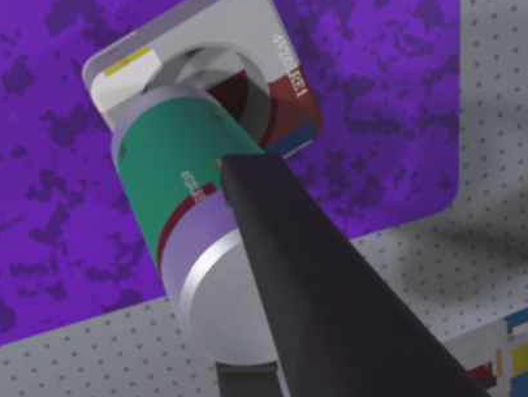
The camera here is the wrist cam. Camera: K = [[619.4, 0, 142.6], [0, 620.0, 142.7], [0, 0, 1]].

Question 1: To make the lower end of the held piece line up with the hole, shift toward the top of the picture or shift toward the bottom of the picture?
up
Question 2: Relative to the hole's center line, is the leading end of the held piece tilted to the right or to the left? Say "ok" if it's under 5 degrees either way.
ok
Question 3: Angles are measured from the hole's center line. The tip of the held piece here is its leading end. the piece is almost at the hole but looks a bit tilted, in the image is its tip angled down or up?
its tip is angled up.
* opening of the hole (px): (208, 115)
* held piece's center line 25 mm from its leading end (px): (190, 172)
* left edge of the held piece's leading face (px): (116, 144)
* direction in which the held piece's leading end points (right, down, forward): [-0.23, -0.42, 0.88]
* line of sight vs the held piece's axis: 30 degrees
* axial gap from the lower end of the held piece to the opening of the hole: 1.7 mm
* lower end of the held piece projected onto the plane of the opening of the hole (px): (168, 138)
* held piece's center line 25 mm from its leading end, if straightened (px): (189, 167)
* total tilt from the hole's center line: 5 degrees
